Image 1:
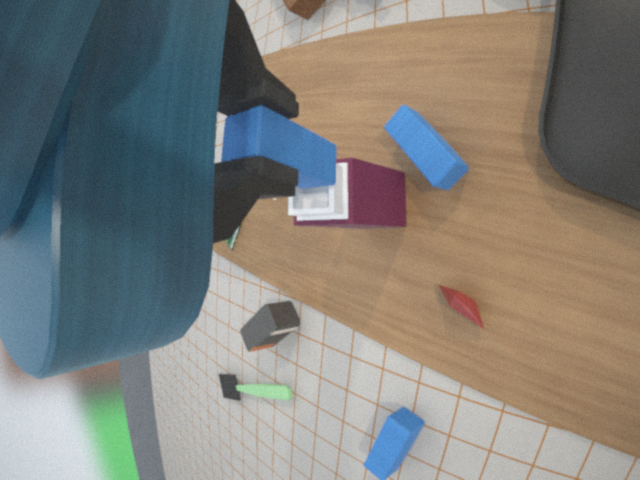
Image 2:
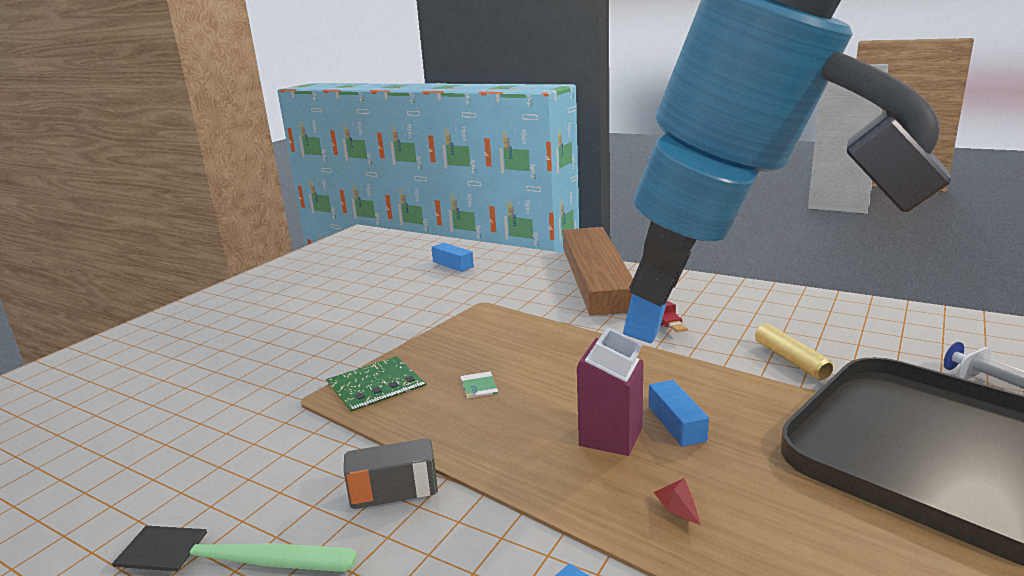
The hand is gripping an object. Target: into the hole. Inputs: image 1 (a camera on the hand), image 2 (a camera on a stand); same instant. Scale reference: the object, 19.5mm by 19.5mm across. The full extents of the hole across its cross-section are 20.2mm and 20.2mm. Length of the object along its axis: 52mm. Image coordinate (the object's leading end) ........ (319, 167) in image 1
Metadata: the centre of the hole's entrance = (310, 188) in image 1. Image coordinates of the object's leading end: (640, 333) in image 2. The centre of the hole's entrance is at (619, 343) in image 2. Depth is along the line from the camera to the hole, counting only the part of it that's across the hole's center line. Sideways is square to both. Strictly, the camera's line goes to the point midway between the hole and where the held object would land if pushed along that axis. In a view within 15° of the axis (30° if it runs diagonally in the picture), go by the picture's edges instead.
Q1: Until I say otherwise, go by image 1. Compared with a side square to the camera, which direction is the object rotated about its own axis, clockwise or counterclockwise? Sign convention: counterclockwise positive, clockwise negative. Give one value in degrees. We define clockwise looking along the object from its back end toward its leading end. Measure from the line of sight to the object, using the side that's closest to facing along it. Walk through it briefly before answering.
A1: Across its leading end, its midline runs from (318, 185) to (319, 149)
Square to the camera, that would run from (311, 184) to (326, 150)
So it's rolled about 26° counterclockwise
Final answer: +26
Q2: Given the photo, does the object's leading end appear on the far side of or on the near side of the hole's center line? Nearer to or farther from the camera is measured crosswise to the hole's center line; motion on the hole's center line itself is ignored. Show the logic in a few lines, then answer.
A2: Image 1: leading end at (319, 167), hole at (310, 188)
Image 2: leading end at (640, 333), hole at (619, 343)
Let g be the gap along the axis, d the offset away from image 1's camera, and s the offset downward in image 1
s ≈ -11.3 mm
In image 1 it looks -1.0 mm out along the axis: 0.46 g + 0.89 d + 0.06 s = -1.0
In image 2 it looks 11.0 mm out along the axis: 0.86 g + 0.24 d - 0.46 s = 11.0
Solving: g = 8.0 mm, d = -4.5 mm
Final answer: near side
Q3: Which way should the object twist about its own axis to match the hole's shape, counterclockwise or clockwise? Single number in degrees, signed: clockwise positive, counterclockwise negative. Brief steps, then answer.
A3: Across its leading end, its midline runs from (318, 185) to (319, 149)
Matched to the hole, that would run from (318, 185) to (319, 149)
So it's rolled about 0°
Final answer: 0
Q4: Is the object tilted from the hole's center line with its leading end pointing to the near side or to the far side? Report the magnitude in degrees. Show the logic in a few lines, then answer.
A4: If it were straight, the object would be seen about 27° from end-on
It's seen about 37° from end-on
Its back end leans 37 - 27 = 10° to the far side, so its leading end points to the near side
Final answer: near side, 10°
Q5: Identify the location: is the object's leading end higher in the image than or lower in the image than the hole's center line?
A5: higher
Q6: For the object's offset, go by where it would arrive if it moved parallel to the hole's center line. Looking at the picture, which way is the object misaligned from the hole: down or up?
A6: Up
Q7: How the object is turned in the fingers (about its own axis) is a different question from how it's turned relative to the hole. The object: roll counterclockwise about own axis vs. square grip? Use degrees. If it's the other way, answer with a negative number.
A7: 0
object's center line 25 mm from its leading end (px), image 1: (285, 153)
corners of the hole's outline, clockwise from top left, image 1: (292, 170), (328, 166), (329, 207), (292, 209)
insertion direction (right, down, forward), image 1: [0.42, 0.01, 0.91]
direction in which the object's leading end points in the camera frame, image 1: [0.55, 0.07, 0.83]
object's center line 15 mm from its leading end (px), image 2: (645, 313)
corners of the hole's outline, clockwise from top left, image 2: (609, 330), (638, 343), (630, 358), (600, 343)
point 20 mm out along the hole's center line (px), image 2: (630, 318)
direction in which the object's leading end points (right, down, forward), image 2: [-0.16, 0.90, 0.40]
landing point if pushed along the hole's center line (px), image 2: (635, 344)
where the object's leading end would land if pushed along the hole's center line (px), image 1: (326, 170)
